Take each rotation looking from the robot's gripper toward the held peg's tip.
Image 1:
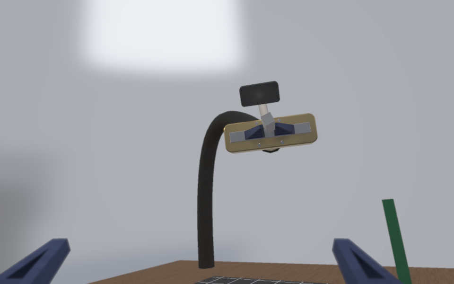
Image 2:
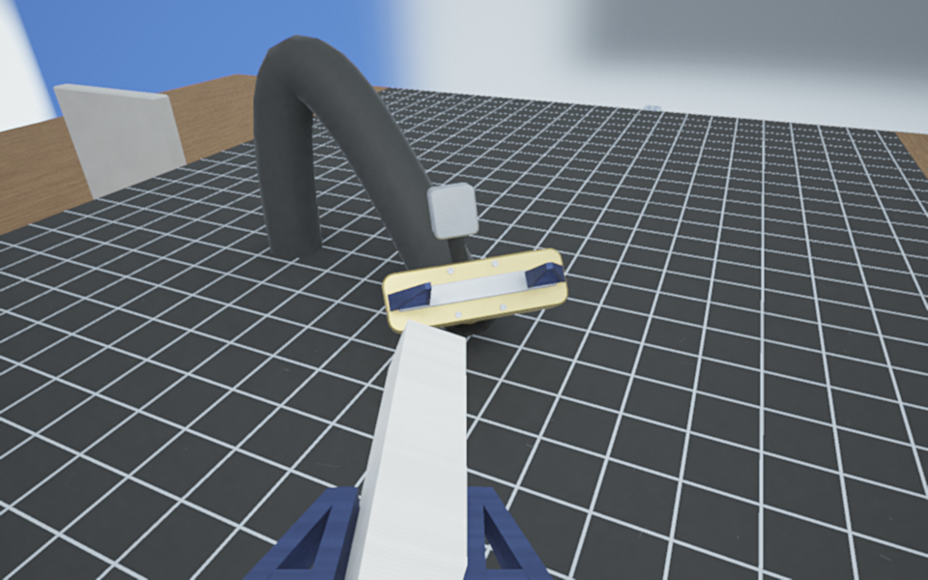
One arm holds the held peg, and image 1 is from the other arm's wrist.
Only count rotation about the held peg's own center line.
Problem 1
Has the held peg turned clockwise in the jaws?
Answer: Yes
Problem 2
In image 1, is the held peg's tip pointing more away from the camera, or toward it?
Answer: Toward
